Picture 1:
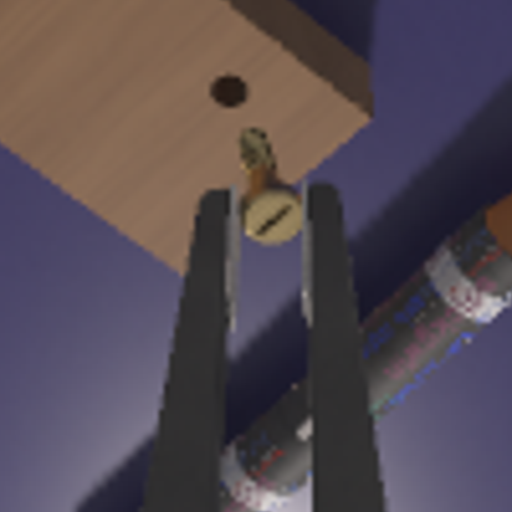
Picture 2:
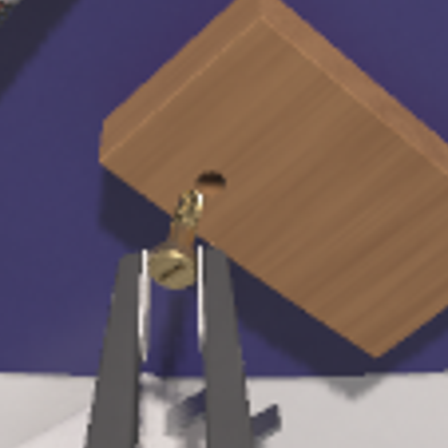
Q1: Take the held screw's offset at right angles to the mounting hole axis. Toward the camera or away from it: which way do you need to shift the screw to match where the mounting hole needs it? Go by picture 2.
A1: Away

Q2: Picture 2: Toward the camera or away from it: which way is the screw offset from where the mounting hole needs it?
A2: Toward

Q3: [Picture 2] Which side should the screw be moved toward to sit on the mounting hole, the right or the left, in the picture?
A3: right

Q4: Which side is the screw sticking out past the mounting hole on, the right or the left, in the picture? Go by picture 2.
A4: left

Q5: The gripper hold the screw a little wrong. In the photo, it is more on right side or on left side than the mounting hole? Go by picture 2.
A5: Left side

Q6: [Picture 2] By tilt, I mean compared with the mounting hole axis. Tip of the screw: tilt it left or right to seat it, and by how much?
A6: Left by 10°

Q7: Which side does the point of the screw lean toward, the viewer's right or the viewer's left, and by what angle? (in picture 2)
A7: The viewer's right, 10°

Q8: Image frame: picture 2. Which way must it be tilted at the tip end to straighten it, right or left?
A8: left
